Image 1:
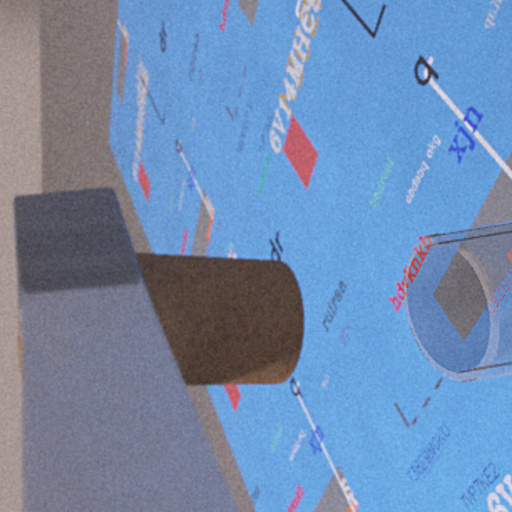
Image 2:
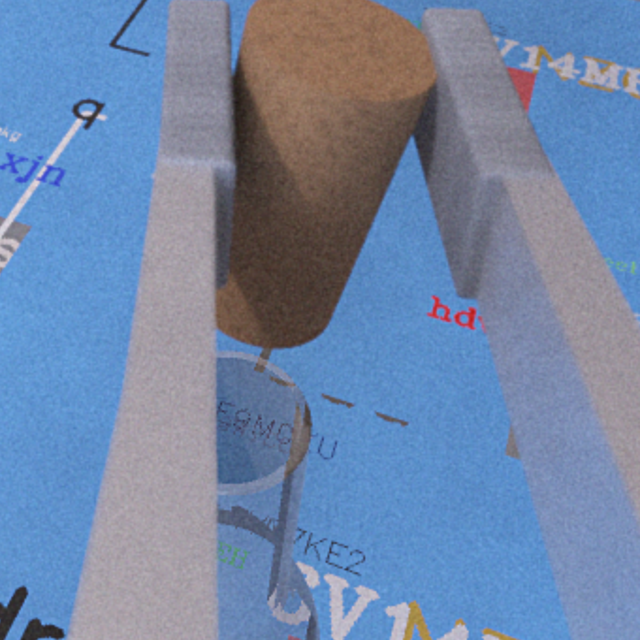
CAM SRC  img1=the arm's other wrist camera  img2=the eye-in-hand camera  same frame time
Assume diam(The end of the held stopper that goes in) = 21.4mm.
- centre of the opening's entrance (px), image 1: (445, 307)
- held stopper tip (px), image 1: (275, 322)
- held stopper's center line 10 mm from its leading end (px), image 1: (215, 320)
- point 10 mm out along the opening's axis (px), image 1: (386, 317)
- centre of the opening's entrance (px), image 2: (229, 417)
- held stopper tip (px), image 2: (260, 289)
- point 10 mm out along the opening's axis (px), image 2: (232, 376)
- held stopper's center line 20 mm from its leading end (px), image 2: (297, 177)
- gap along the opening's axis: 29.1 mm
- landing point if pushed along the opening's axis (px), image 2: (247, 417)
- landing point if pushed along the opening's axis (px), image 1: (447, 293)

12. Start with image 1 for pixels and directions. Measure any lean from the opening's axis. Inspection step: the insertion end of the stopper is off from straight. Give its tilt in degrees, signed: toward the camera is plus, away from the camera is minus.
-3°

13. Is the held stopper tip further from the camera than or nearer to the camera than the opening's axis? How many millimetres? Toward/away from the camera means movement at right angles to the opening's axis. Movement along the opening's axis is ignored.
1.6 mm nearer

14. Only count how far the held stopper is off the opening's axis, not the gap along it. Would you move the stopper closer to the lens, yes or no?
No

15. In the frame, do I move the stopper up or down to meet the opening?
down

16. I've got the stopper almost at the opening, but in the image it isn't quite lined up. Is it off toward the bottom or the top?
top

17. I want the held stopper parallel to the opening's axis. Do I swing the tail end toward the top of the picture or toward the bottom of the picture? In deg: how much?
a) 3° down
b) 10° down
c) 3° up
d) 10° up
b

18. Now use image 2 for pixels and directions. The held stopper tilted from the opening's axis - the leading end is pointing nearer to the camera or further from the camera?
nearer

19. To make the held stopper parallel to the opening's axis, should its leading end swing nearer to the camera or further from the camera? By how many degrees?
5° further
